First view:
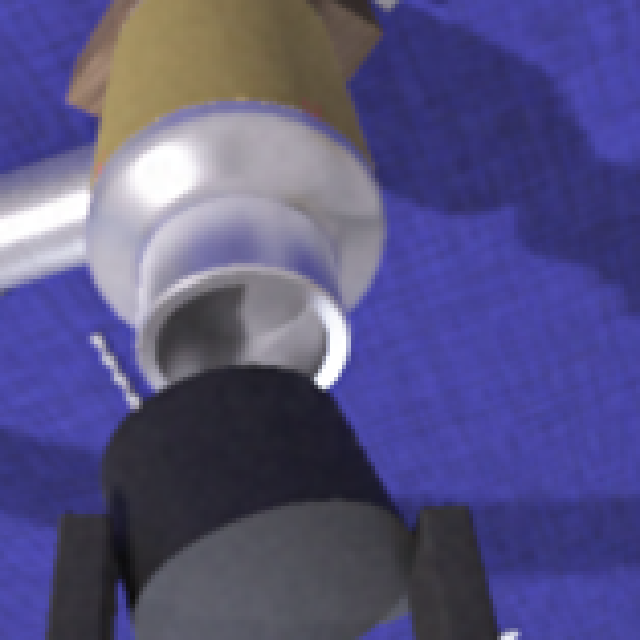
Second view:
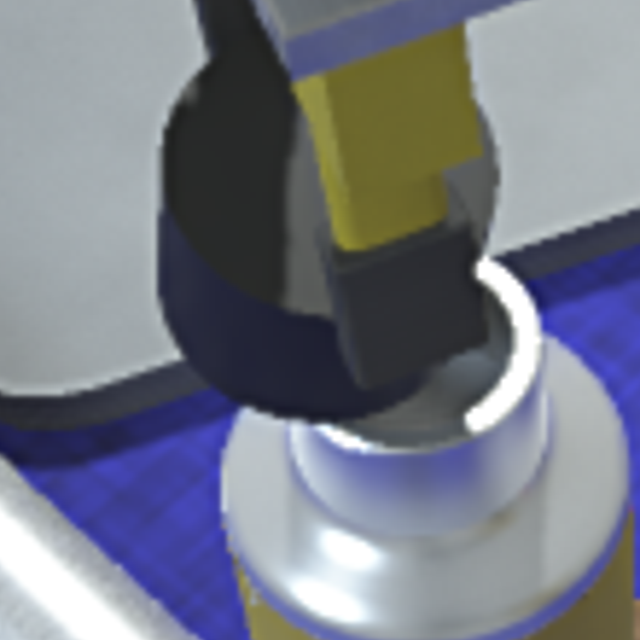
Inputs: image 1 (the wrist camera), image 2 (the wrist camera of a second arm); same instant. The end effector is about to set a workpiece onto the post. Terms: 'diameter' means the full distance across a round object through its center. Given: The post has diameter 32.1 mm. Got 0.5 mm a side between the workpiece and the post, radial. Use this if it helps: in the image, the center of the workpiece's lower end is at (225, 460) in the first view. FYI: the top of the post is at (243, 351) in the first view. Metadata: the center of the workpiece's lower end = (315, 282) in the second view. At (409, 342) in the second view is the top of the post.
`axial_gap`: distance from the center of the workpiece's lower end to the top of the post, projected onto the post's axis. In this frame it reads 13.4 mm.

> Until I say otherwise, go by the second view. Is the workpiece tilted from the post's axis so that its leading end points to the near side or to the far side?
Far side
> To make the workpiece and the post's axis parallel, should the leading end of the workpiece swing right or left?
Right
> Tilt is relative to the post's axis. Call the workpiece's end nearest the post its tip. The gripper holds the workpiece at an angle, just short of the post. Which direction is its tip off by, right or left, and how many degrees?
Left, 8 degrees
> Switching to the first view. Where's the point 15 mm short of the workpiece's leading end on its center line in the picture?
(253, 534)
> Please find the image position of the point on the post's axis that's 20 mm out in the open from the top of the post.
(249, 451)
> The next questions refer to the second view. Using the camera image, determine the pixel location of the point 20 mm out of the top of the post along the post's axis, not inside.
(396, 238)
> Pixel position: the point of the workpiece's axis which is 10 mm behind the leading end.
(320, 241)
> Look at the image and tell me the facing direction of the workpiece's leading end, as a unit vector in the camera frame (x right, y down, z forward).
[-0.13, 0.41, 0.90]
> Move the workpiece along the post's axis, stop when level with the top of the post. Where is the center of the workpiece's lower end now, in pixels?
(326, 351)
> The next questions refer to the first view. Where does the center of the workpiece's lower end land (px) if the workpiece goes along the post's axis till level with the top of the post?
(222, 396)
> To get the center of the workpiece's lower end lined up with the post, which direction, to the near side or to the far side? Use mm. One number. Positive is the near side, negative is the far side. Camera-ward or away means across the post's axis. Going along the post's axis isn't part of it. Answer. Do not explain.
+9.4
